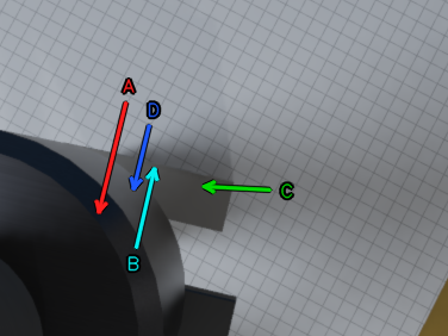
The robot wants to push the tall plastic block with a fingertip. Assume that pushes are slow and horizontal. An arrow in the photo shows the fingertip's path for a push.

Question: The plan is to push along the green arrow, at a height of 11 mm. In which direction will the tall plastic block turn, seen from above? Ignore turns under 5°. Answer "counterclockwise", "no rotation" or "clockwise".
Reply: no rotation
